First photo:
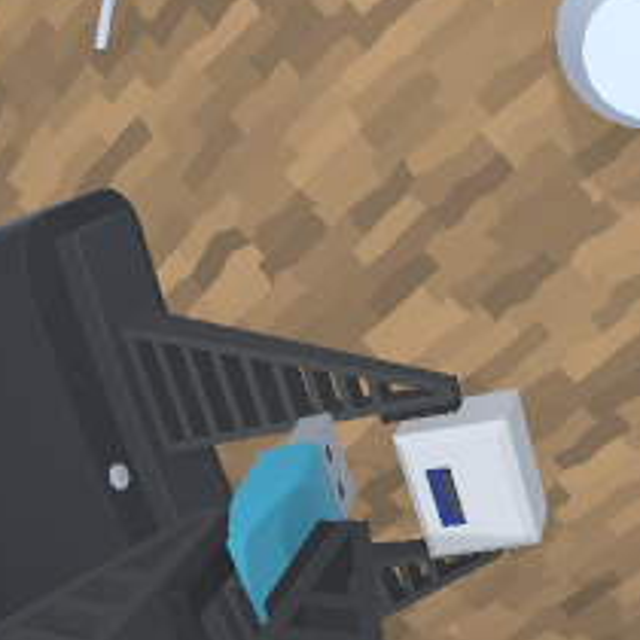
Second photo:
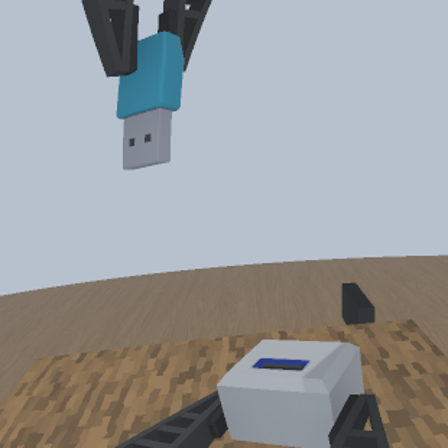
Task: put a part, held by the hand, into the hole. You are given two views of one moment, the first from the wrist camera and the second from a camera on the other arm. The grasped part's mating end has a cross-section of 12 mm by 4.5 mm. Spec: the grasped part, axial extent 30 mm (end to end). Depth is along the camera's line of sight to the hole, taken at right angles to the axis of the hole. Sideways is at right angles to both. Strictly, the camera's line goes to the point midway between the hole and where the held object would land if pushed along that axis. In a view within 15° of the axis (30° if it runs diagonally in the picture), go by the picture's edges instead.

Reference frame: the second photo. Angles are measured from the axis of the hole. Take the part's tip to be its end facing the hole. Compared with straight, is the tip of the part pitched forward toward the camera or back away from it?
The tip is pitched forward toward the camera.
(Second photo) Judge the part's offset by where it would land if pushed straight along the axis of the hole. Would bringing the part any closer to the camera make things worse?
No
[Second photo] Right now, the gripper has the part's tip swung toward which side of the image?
Left
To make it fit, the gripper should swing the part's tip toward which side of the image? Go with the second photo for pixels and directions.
Right
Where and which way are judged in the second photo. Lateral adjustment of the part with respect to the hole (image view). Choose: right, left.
Right
